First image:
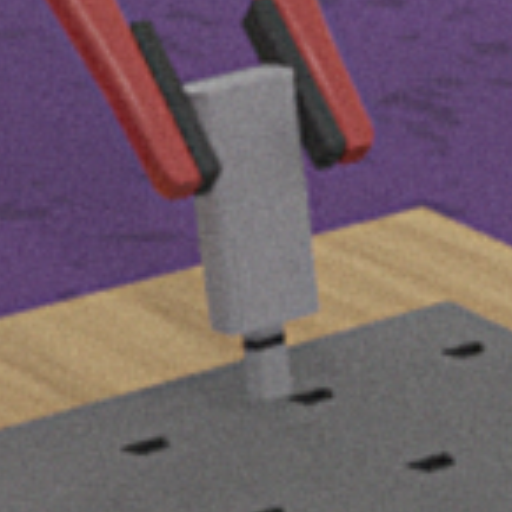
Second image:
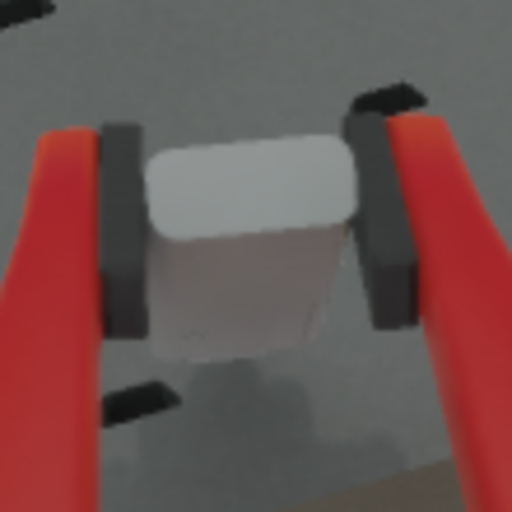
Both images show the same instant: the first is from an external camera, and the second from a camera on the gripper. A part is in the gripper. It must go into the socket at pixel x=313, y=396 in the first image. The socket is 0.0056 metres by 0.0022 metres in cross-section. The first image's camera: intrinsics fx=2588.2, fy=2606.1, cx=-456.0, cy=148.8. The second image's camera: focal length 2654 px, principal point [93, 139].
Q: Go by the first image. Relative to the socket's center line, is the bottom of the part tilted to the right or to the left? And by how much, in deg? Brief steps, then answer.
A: Bottom at [273, 395]
30 mm back along its center line: [239, 110]
If it were straight, that would be at [306, 120]
The difference has a component of 67.9 px to the left
At about 10.45 px/mm, that's 67.9 / 10.45 = 6.5 mm
Its top leans asin(6.5 / 30) = 13° that way, so its bottom points to the right
So: right, 13°
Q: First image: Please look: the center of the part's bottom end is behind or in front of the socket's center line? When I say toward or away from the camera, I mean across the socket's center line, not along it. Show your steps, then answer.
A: The first image: bottom at [273, 395], socket at [313, 396]
The second image: bottom at [225, 348], socket at [135, 402]
Let g be the gap along the axis, d the offset away from the first image's camera, and s the offset to the right in the first image
s ≈ -3.9 mm
In the first image it looks -0.4 mm out along the axis: 0.9 g + 0.44 d = -0.4
In the second image it looks 1.7 mm out along the axis: 0.45 g - 0.62 d + 0.64 s = 1.7
Solving: g = 2.1 mm, d = -5.2 mm
So: in front
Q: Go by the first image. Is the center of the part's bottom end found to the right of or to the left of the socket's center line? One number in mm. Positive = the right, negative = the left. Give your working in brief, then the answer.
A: Bottom at [273, 395], socket at [313, 396]
Gap along the axis ≈ 2.1 mm
Pushed straight in, it lands at [271, 413]
Its miss has a component of 39.4 px to the left
Scale that way ≈ 10.07 px/mm
Offset = 39.4 / 10.07 = 3.9 mm
So: -3.9
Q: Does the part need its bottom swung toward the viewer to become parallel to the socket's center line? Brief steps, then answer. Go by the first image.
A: If it were straight, the part would be seen about 64° from end-on
It's seen about 71° from end-on
Its top leans 71 - 64 = 7° away from the viewer, so its bottom points toward the viewer
So: no
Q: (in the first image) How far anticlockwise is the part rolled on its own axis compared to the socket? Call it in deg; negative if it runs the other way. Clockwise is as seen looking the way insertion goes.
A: -10
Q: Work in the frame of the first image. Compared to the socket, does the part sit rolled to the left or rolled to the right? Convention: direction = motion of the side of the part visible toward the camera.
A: left
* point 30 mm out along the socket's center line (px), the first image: [347, 126]
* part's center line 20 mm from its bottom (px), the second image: [239, 259]
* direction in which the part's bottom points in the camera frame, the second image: [0.00, 0.33, 0.94]
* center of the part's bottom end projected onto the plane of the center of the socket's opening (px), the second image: [228, 363]
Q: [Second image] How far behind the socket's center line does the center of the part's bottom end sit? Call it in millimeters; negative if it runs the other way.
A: 1.2
